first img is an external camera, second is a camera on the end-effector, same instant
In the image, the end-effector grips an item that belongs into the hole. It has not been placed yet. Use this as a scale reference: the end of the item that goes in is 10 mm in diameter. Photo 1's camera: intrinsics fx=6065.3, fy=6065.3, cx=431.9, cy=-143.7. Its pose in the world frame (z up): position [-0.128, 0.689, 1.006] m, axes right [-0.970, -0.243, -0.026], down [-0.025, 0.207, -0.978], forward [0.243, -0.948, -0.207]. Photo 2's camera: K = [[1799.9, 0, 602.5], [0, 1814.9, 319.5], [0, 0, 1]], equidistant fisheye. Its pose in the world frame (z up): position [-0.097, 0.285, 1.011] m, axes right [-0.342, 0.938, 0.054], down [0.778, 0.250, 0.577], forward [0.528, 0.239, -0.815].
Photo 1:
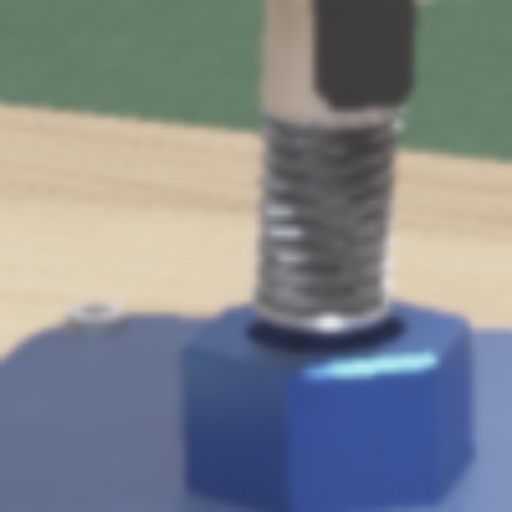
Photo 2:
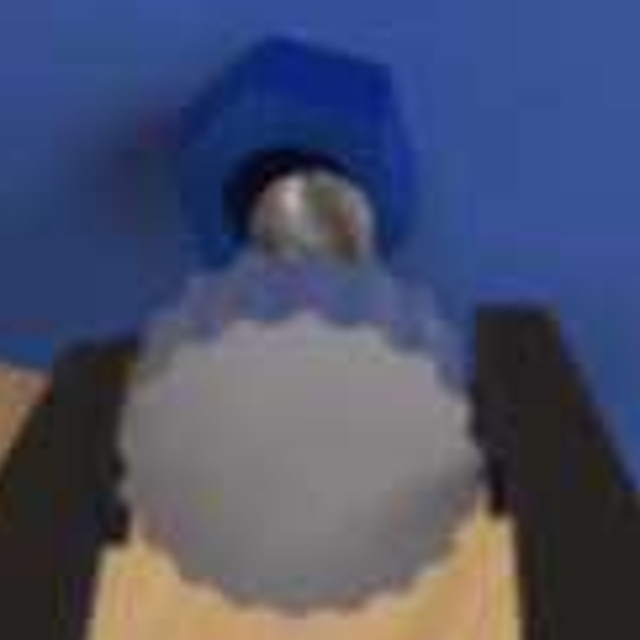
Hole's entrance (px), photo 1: [326, 330]
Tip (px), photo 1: [319, 308]
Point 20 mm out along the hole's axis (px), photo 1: [317, 53]
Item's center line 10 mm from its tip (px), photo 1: [327, 172]
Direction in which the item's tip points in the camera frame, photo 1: [-0.06, 0.96, 0.26]
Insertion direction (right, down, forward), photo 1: [0.03, 0.98, 0.21]
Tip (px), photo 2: [313, 225]
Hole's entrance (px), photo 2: [290, 205]
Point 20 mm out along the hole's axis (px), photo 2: [266, 351]
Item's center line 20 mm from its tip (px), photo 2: [305, 355]
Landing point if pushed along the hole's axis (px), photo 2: [315, 211]
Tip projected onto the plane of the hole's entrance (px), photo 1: [320, 338]
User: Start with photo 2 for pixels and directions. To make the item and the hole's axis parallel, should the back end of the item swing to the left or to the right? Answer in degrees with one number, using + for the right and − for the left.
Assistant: -2.3
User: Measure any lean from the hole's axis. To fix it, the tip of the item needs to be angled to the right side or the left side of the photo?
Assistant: It needs to be angled to the right side.
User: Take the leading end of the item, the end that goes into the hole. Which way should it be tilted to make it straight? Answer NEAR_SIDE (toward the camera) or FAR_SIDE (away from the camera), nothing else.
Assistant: NEAR_SIDE
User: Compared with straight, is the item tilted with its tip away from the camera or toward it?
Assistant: It's tilted with its tip away from the camera.
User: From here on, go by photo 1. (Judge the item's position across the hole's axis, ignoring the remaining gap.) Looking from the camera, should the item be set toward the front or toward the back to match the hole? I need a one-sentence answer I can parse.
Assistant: It should be set toward the back.
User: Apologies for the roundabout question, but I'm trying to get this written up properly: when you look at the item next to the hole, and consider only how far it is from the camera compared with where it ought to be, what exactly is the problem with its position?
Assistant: It's too close to the camera
